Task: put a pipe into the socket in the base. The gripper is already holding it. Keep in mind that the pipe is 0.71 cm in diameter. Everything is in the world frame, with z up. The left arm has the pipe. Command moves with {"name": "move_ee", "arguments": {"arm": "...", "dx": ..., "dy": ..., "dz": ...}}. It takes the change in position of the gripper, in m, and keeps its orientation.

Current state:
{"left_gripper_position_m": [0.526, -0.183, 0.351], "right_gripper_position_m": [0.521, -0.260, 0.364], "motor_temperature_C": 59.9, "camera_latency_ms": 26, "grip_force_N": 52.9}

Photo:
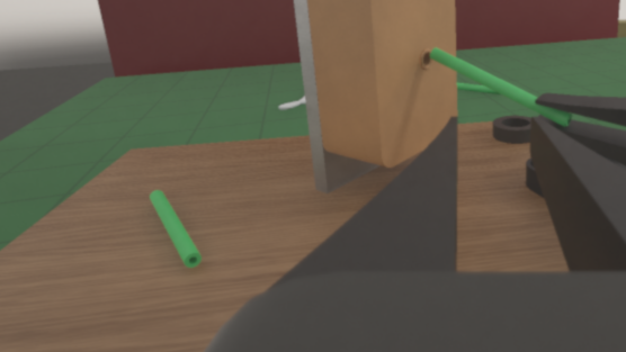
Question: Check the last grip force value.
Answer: 52.9 N
